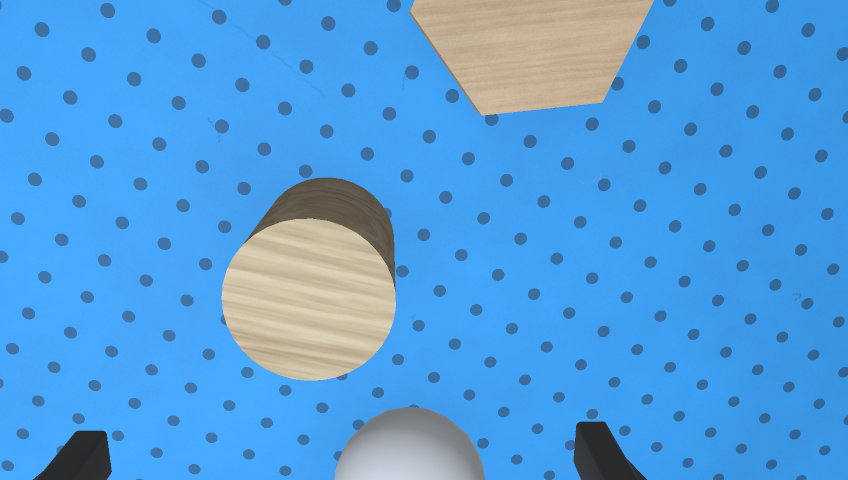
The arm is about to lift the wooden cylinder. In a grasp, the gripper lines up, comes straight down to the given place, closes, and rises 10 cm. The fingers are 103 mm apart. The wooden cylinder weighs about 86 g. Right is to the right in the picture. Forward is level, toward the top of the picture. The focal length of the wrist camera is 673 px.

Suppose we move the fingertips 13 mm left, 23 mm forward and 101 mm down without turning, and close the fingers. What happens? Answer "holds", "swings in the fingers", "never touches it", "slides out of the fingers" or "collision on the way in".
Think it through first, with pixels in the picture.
Open fingertips: (178, 230) and (468, 229)
Their height above the table: 26 mm
Way in: clear.
The fingers overlap it by 40 mm from their tips.
Width at the pads: 49 mm
Once gripped, the pads press on it about 20° from head-on.
Weight: about 86 g
Center of mass: (320, 268), 12 mm horizontally from the middle of where it's gripped
The pads can hold that.
Answer: holds

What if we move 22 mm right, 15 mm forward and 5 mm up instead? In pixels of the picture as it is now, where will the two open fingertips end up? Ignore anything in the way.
(197, 399) and (684, 391)
